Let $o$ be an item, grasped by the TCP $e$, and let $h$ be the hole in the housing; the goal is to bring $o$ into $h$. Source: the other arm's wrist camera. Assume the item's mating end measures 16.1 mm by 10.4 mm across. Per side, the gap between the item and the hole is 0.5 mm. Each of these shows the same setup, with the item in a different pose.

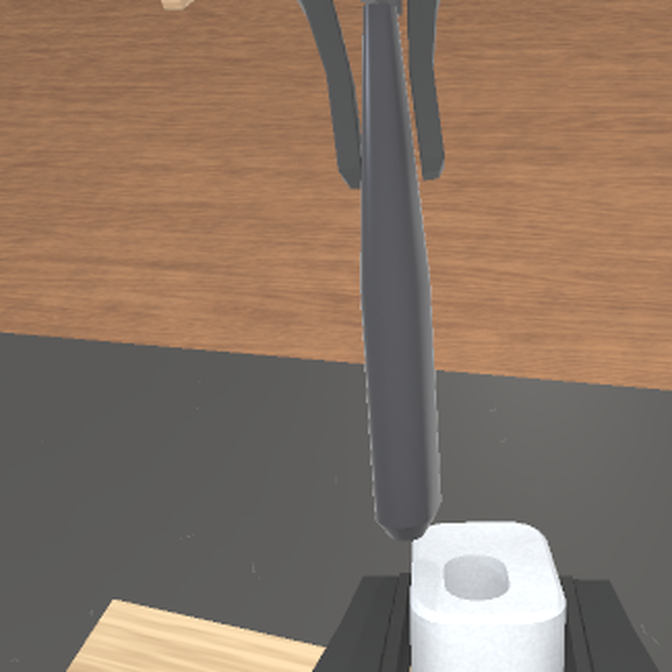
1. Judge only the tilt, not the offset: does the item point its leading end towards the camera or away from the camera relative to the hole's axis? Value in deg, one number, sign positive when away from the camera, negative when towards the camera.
0
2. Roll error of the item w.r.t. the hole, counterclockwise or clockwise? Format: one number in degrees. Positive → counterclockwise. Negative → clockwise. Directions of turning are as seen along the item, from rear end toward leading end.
-16
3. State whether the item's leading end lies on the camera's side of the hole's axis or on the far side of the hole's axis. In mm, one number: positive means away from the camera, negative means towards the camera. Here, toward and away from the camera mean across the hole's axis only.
6.2
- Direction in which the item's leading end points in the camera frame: [0.05, 0.98, 0.20]
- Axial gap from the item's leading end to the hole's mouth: 6.2 mm

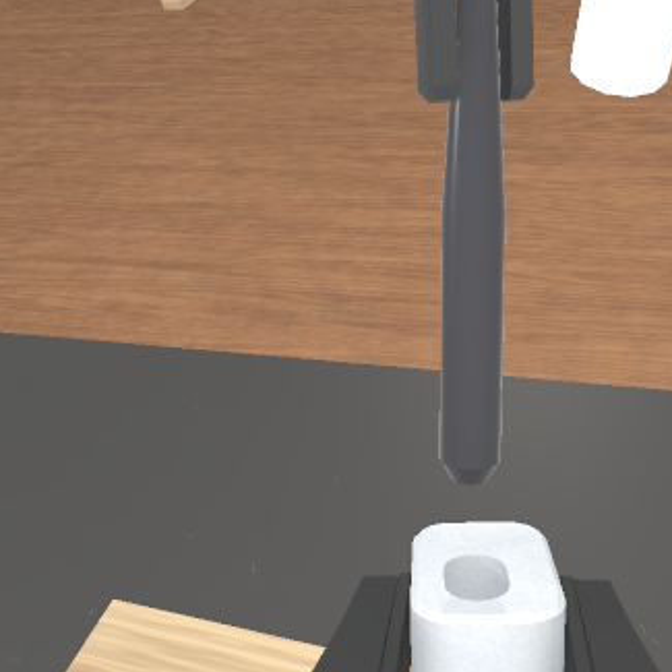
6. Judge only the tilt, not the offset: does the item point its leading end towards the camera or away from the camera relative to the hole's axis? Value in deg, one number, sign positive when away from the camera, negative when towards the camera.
0
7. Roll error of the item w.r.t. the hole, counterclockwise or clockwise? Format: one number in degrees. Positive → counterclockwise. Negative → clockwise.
-3
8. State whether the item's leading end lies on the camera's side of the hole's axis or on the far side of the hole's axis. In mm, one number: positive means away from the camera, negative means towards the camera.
1.2
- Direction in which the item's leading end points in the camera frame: [-0.01, 0.98, 0.20]
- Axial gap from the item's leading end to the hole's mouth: 18.7 mm

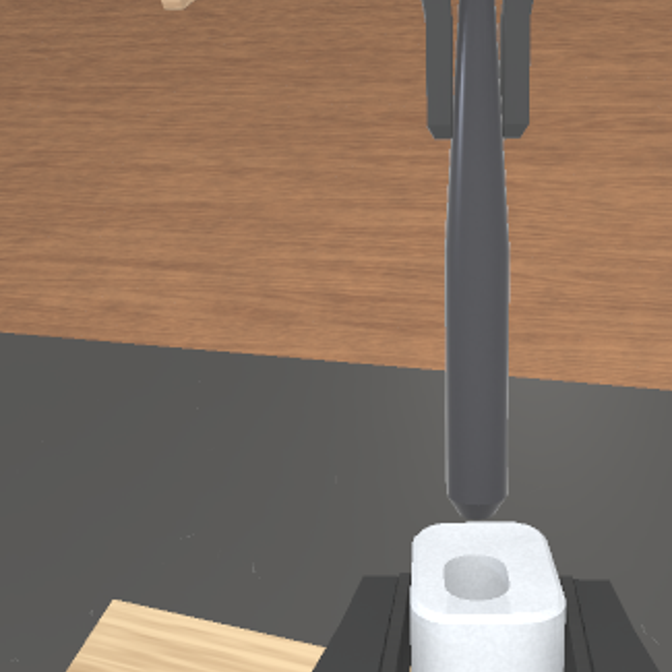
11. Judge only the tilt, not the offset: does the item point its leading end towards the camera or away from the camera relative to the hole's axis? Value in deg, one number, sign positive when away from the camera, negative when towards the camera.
0
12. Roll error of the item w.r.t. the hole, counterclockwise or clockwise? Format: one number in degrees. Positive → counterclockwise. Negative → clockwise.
0
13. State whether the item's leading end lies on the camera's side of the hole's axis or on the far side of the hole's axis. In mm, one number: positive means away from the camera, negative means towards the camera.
0.0
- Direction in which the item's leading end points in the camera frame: [0.01, 0.98, 0.20]
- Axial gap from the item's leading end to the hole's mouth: 12.9 mm

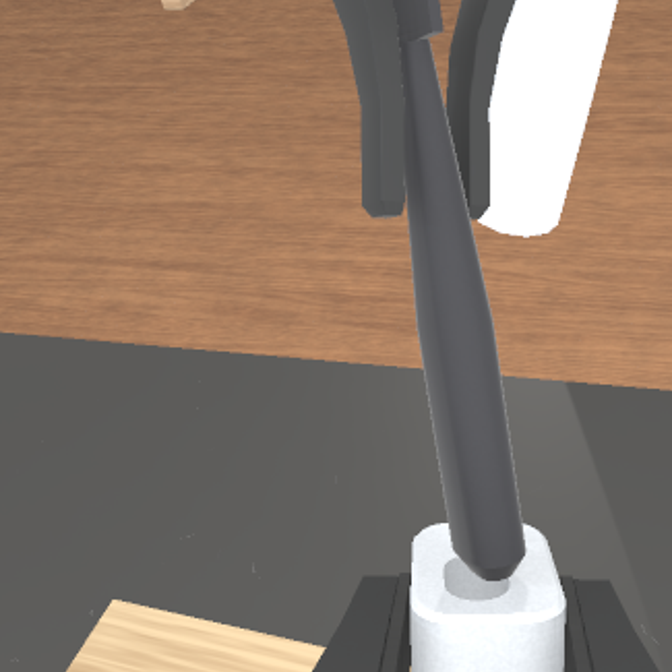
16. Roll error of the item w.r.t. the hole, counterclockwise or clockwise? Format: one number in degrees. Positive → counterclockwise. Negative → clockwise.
27
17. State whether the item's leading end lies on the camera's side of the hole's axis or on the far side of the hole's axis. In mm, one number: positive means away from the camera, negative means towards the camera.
1.4
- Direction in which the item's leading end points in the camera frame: [0.15, 0.97, 0.19]
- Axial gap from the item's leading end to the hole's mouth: 0.7 mm

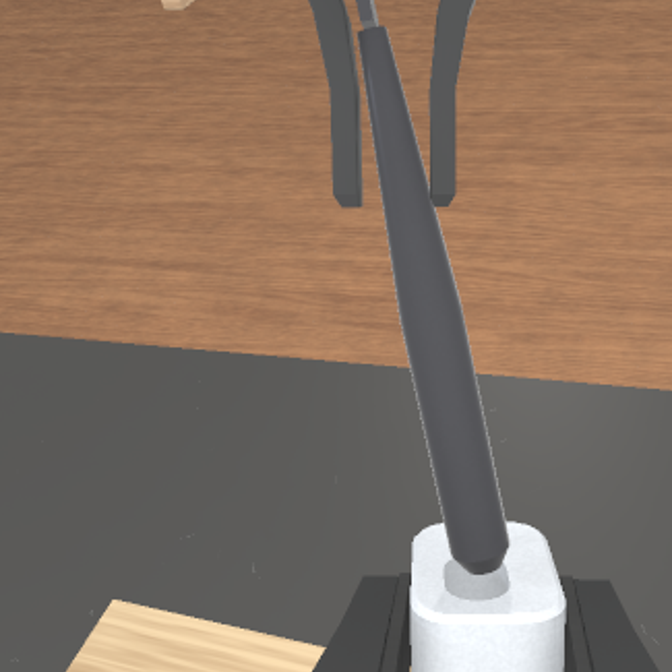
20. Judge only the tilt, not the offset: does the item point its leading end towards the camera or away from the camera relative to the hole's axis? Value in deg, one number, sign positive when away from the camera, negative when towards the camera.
-1
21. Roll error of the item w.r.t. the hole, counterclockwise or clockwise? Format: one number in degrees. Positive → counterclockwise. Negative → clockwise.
-1
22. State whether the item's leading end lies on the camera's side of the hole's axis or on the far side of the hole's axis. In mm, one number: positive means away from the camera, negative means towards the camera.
-1.0
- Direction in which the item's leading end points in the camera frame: [0.20, 0.96, 0.18]
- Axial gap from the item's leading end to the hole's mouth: 3.3 mm

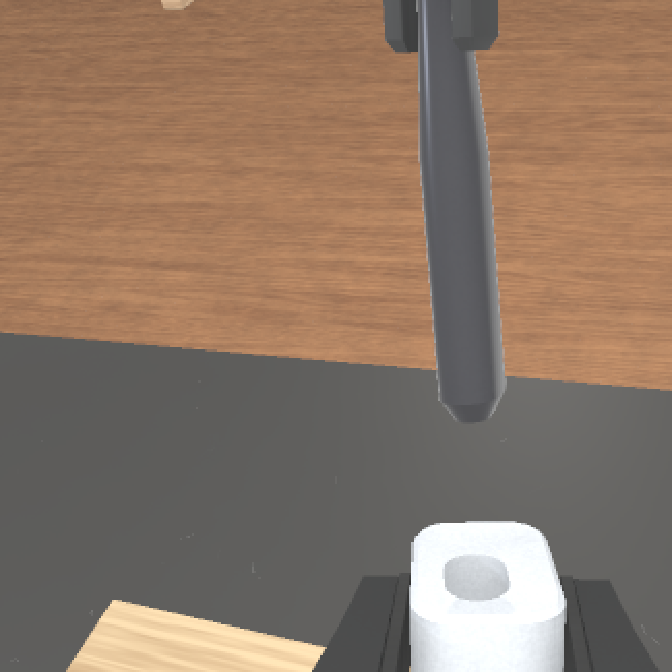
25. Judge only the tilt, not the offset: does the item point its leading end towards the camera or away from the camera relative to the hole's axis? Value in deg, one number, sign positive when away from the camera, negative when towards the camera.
-1
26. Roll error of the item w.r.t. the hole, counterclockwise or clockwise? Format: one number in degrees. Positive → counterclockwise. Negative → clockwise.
-18
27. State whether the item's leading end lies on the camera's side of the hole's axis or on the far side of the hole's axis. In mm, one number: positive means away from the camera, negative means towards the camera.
7.2
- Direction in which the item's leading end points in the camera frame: [0.08, 0.98, 0.17]
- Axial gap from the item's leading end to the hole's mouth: 27.7 mm

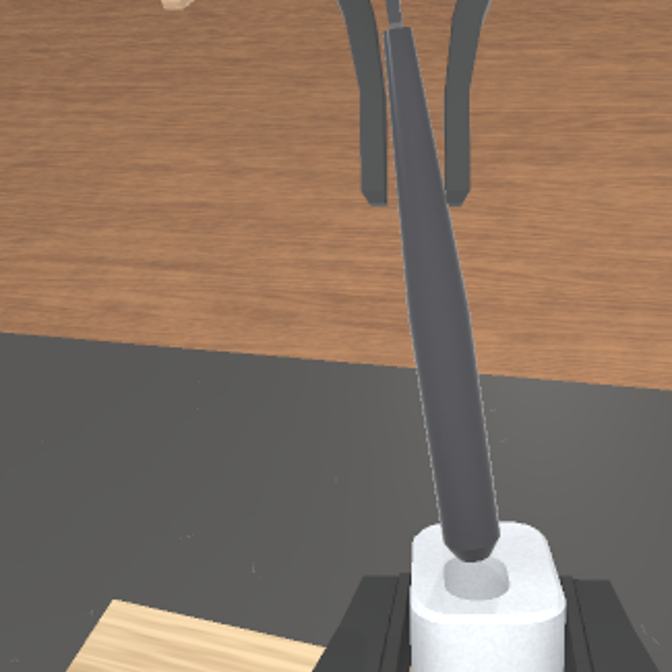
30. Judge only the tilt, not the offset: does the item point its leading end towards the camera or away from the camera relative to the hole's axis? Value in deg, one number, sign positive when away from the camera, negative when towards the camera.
1
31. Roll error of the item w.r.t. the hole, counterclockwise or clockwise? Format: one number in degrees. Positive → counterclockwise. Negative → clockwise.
0
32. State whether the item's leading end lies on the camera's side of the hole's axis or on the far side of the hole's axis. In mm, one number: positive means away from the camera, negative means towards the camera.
4.8
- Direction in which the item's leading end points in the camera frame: [0.14, 0.97, 0.21]
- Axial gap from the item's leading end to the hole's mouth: 2.8 mm

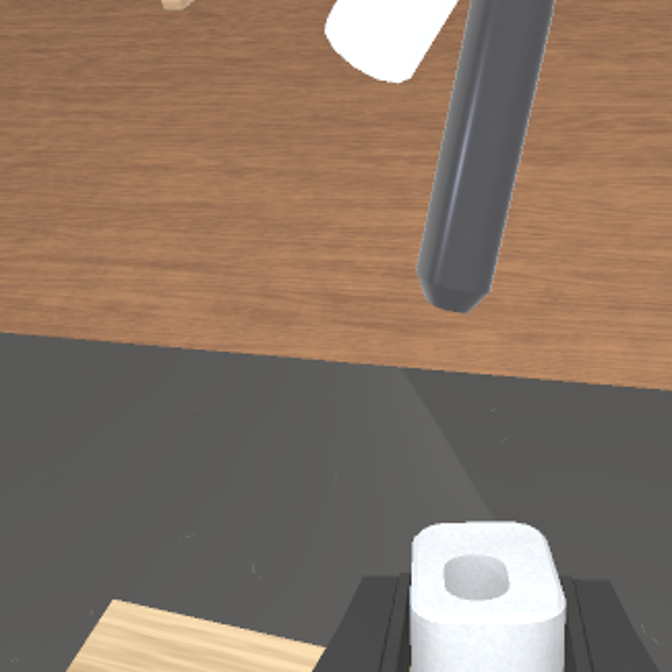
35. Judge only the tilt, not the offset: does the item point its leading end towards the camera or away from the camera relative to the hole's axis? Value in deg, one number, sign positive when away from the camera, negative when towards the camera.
1
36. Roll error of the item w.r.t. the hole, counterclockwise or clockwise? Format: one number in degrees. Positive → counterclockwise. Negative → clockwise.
16
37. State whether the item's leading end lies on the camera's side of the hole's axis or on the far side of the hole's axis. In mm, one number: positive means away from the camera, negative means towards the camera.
-6.1
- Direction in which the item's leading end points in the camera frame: [-0.21, 0.95, 0.22]
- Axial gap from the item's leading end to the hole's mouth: 50.1 mm
